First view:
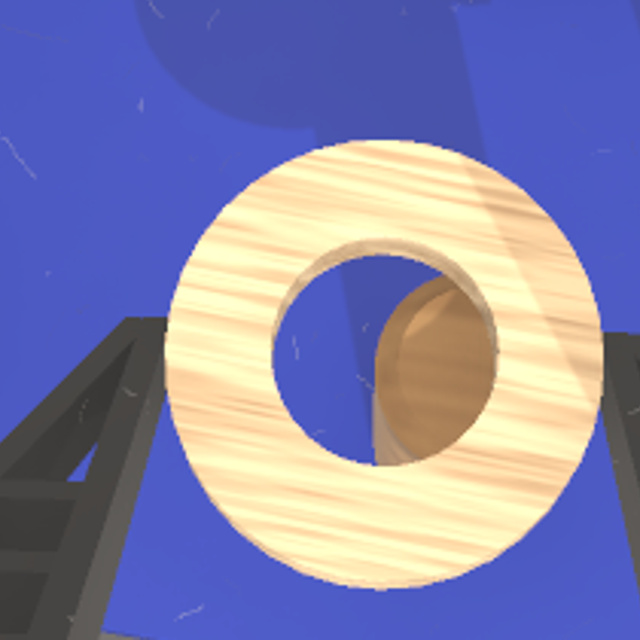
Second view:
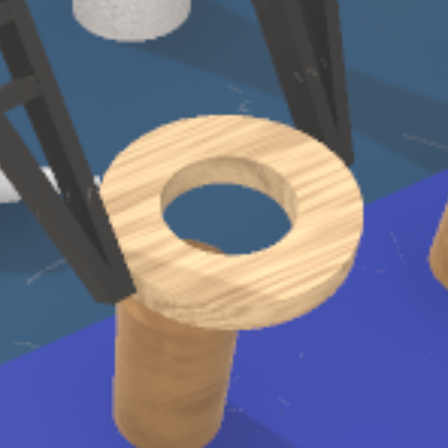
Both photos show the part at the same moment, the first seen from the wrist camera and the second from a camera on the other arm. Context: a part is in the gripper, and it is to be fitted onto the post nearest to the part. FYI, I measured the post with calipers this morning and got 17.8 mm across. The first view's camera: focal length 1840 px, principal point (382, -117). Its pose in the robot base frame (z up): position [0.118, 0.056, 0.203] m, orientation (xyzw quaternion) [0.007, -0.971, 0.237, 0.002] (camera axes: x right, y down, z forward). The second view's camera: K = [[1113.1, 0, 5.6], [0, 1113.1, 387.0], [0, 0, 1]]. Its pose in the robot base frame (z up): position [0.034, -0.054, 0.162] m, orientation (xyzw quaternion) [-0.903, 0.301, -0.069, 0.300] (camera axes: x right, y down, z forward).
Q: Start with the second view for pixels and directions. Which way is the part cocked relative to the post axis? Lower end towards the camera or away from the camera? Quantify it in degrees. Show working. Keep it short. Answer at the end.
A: If it were straight, the part would be seen about 44° from end-on
It's seen about 43° from end-on
Its top leans 44 - 43 = 1° towards the camera, so its lower end points away from the camera
So: Away, 1 degree

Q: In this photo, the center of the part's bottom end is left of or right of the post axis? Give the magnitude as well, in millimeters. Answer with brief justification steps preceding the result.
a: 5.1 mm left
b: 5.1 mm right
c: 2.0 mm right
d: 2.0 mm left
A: Lower end at (225, 230), post at (182, 275)
Gap along the axis ≈ 3.1 mm
Pushed straight on, it lands at (223, 245)
Its miss has a component of 36.8 px right
Scale that way ≈ 7.2 px/mm
Offset = 36.8 / 7.2 = 5.1 mm
So: b

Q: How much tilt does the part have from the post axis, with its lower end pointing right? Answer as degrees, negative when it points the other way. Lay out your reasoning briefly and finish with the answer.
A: Lower end at (225, 230)
10 mm back along its center line: (232, 178)
If it were straight, that would be at (233, 178)
The difference has a component of 0.9 px left
At about 7.67 px/mm, that's 0.9 / 7.67 = 0.1 mm
Its top leans asin(0.1 / 10) = 1° that way, so its lower end points right
So: 1

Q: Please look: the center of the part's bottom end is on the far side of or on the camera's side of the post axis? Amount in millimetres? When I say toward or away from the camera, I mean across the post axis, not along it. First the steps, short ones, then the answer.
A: The second view: lower end at (225, 230), post at (182, 275)
The first view: lower end at (383, 363), post at (478, 365)
Let g be the gap along the axis, d the offset away from the second view's camera, and s the offset to the right in the second view
s ≈ 5.1 mm
In the second view it looks 6.7 mm out along the axis: 0.66 g + 0.75 d - 0.02 s = 6.7
In the first view it looks -1.8 mm out along the axis: 0.23 g - 0.81 d + 0.53 s = -1.8
Solving: g = 3.0 mm, d = 6.4 mm
So: Far side, 6.4 mm
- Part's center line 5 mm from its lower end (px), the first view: (384, 349)
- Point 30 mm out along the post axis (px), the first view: (501, 269)
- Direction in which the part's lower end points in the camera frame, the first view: [-0.03, 0.46, 0.89]
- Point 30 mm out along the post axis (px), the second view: (200, 105)
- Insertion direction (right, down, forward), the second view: [0.06, 0.58, 0.81]
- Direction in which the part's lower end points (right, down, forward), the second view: [0.07, 0.57, 0.82]
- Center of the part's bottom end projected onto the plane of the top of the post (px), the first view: (382, 371)
